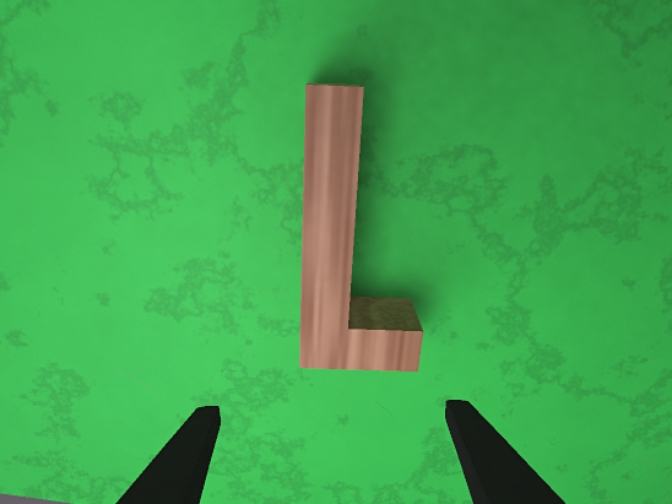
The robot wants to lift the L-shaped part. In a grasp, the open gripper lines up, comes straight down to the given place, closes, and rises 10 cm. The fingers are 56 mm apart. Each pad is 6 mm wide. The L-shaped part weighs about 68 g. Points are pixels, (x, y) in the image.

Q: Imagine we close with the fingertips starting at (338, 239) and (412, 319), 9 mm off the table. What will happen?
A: A finger hits the L-shaped part on the way in.
